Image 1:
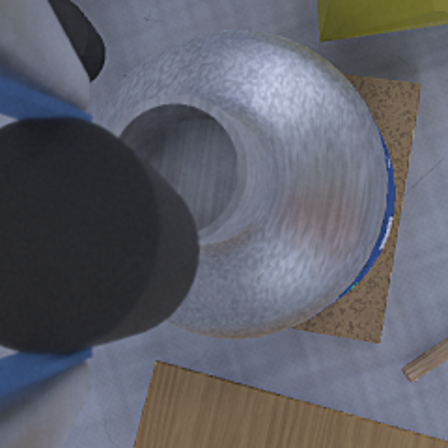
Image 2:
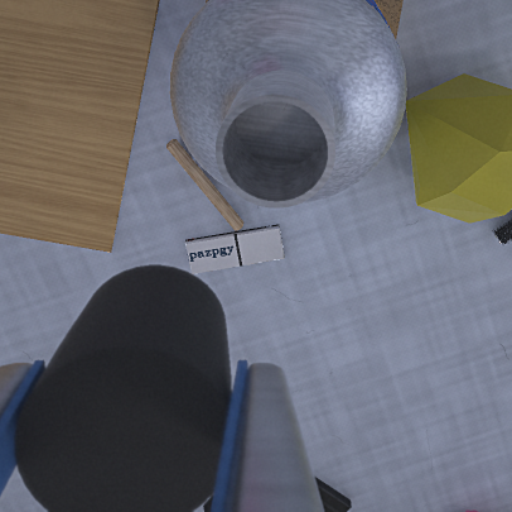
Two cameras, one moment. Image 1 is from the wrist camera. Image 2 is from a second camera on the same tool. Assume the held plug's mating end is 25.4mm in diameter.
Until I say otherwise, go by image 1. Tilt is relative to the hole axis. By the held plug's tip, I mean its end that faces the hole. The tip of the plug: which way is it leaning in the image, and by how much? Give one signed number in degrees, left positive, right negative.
-2°

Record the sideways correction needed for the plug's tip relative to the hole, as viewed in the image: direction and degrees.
Left, 2°

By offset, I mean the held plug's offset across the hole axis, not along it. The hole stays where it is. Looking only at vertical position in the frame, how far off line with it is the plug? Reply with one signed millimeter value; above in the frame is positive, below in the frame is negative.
-15 mm

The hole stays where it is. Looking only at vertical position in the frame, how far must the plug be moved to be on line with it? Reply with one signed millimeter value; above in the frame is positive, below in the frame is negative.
+15 mm

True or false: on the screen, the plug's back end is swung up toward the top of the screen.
True

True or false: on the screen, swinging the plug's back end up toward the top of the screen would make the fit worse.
True

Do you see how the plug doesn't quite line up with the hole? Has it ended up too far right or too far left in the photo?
It's ended up too far right.

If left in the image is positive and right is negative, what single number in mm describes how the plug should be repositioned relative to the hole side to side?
+8 mm
